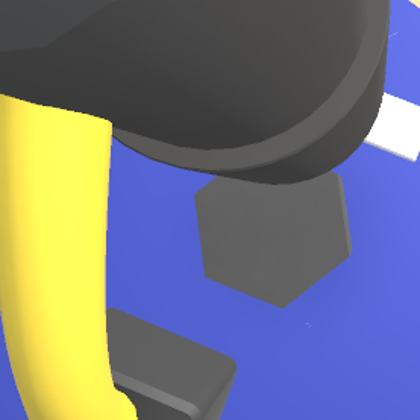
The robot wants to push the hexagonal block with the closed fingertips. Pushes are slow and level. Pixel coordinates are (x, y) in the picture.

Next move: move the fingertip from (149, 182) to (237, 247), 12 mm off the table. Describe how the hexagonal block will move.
It slides, and turns counterclockwise by about 20° (seen from above).
